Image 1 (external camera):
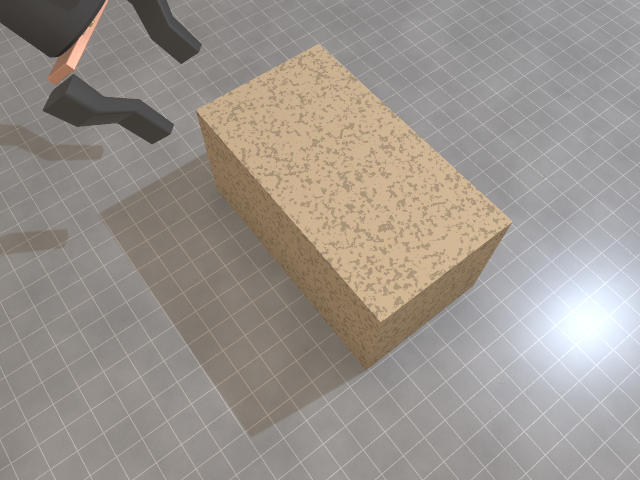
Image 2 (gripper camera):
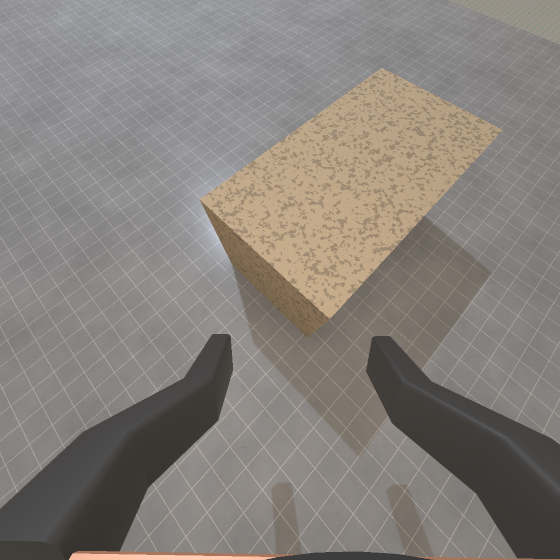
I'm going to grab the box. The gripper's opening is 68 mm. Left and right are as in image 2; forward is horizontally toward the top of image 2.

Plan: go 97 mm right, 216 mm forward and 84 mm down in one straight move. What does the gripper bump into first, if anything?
The box
